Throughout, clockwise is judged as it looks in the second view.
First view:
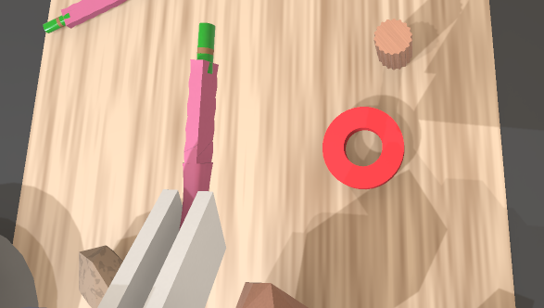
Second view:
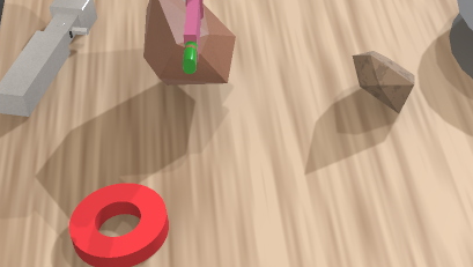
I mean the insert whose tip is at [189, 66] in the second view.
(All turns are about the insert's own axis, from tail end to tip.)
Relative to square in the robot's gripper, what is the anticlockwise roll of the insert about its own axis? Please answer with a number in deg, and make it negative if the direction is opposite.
-6
